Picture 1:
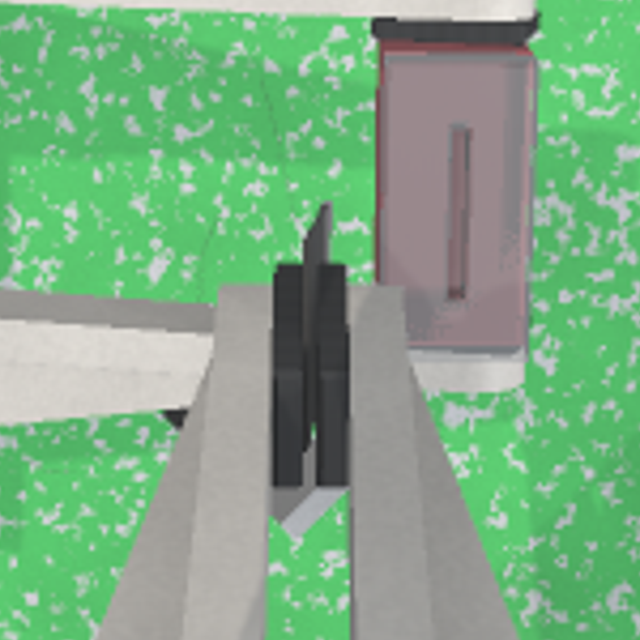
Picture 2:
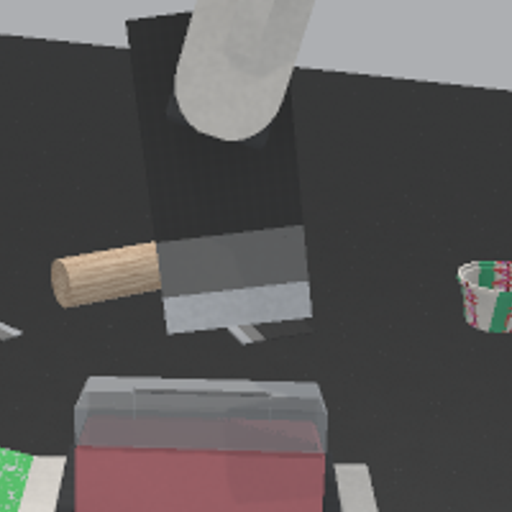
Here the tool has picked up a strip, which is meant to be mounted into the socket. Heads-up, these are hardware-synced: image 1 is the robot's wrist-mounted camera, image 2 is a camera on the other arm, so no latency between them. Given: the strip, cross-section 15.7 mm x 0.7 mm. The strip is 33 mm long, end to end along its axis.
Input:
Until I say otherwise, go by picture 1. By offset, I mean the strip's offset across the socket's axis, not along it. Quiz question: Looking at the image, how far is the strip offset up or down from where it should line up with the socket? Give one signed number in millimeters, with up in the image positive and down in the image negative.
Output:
-3.8 mm
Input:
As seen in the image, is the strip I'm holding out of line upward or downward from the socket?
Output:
downward
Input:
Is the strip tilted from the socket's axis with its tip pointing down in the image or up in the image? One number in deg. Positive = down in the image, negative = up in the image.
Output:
9
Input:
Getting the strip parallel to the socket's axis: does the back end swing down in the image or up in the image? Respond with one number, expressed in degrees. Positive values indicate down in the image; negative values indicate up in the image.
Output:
9
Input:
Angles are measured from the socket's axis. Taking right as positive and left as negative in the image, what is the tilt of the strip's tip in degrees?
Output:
3°
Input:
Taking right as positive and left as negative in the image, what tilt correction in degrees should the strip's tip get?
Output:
-3°
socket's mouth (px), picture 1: (458, 216)
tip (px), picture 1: (326, 287)
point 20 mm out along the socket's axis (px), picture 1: (475, 273)
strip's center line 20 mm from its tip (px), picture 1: (314, 320)
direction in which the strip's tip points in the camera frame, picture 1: [0.03, -0.11, 0.99]
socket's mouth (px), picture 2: (201, 392)
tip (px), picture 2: (239, 324)
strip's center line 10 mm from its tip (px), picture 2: (229, 233)
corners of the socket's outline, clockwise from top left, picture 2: (134, 389), (270, 393), (270, 396), (133, 392)
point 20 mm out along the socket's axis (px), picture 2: (206, 227)
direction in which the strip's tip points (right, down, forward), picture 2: [0.13, 0.93, 0.33]
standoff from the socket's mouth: 11.0 mm
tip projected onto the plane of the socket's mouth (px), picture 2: (235, 421)
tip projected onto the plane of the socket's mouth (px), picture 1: (326, 255)
